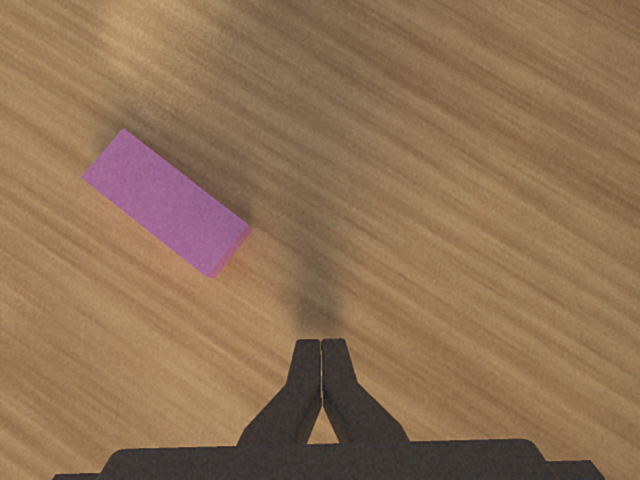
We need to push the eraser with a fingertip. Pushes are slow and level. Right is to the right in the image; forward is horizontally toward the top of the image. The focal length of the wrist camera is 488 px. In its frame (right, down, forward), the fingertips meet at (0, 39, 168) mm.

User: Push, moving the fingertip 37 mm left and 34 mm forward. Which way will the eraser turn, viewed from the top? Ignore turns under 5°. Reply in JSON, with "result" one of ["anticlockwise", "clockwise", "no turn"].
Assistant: {"result": "no turn"}
